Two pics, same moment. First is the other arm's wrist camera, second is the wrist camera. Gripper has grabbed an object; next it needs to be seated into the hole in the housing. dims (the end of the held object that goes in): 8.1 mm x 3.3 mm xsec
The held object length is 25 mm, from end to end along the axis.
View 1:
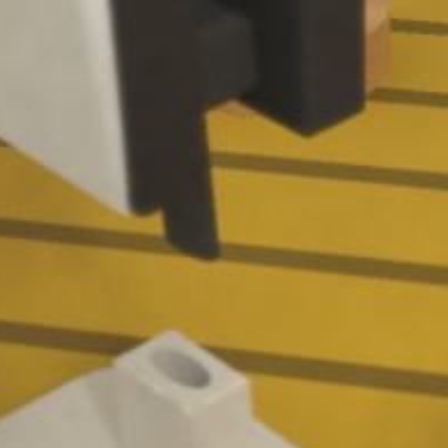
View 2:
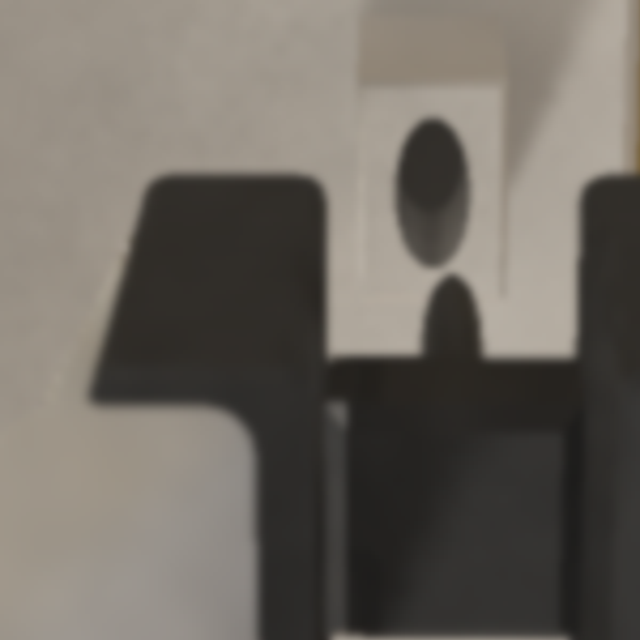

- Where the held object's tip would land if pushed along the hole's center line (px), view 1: (203, 376)
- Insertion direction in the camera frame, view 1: [0.03, 0.72, 0.69]
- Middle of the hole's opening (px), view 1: (180, 367)

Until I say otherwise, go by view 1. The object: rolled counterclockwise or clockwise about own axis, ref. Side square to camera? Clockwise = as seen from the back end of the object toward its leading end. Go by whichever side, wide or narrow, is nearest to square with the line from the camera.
Counterclockwise
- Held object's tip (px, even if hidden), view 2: (451, 344)

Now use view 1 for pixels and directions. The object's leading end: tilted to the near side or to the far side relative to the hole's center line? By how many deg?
1° to the near side
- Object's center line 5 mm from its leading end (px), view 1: (187, 205)
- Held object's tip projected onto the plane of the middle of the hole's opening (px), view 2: (445, 243)
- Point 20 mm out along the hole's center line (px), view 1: (165, 210)
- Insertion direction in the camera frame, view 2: [0.00, -0.37, 0.93]
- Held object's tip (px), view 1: (192, 248)

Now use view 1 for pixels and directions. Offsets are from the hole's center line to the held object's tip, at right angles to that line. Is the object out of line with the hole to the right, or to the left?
right

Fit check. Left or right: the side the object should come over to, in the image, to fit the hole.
Left
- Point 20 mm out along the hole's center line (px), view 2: (438, 312)
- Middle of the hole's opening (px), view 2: (432, 194)

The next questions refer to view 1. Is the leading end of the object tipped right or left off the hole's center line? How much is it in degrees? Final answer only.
2° right

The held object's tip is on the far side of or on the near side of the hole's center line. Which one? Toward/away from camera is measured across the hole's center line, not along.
Near side

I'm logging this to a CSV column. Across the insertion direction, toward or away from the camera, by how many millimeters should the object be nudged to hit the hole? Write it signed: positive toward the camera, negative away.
-2.0
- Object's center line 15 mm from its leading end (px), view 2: (453, 447)

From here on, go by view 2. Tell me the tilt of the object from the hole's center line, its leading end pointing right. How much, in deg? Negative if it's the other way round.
1
